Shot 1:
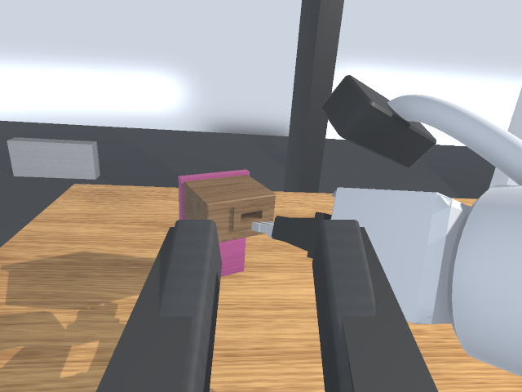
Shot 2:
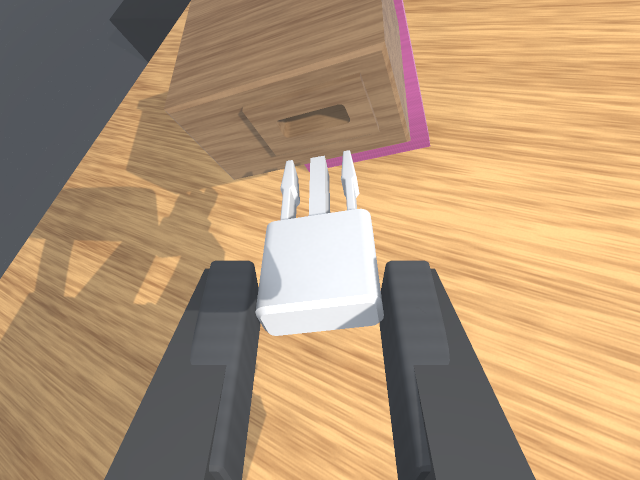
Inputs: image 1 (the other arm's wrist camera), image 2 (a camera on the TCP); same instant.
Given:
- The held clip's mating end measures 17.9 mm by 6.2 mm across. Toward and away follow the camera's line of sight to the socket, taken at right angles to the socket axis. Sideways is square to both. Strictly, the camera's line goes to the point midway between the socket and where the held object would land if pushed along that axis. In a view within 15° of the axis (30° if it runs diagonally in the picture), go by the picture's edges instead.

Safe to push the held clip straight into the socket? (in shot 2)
No. Tilt the held clip's rear end 18° away from the camera, pivoting on its tip. Twist it 9° counterclockwise, as seen from its rear end. Shift the held clip 2.1 mm left and 2.1 mm toward the camera. Then slide it straight in.
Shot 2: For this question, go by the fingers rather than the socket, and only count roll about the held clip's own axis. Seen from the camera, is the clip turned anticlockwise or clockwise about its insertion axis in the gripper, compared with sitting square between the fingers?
Anticlockwise
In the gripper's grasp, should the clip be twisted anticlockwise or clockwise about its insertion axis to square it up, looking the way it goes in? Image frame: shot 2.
Clockwise
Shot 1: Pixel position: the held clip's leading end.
[260, 225]
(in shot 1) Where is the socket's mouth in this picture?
[251, 216]
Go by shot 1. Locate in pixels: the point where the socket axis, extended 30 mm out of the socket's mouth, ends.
[271, 232]
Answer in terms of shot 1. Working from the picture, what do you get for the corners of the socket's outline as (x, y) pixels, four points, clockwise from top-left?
[241, 213], [262, 210], [262, 218], [240, 222]
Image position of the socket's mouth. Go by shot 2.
[312, 121]
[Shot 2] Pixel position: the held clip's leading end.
[320, 165]
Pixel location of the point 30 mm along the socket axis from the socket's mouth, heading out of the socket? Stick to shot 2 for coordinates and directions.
[309, 223]
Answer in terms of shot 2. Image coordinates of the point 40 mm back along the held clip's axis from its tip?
[320, 296]
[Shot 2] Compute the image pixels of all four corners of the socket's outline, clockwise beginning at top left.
[274, 121], [343, 103], [351, 122], [285, 138]
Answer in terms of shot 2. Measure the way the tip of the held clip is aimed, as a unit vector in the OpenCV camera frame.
[0.00, -0.72, 0.69]
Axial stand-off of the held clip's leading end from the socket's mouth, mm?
12.4 mm
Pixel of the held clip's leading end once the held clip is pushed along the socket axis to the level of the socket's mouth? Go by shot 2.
[320, 127]
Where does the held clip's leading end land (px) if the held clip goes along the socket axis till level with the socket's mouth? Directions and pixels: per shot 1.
[252, 219]
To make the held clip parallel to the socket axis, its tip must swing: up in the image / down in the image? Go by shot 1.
up
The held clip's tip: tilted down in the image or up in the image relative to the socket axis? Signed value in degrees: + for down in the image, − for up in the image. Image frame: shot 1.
17
